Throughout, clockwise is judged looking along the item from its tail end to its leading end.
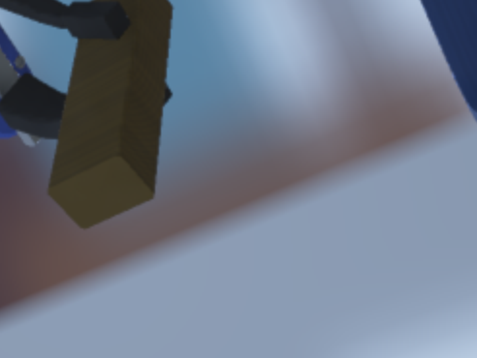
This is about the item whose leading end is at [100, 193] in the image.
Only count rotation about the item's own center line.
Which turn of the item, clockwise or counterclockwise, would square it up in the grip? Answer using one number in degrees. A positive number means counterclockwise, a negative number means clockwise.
8.0
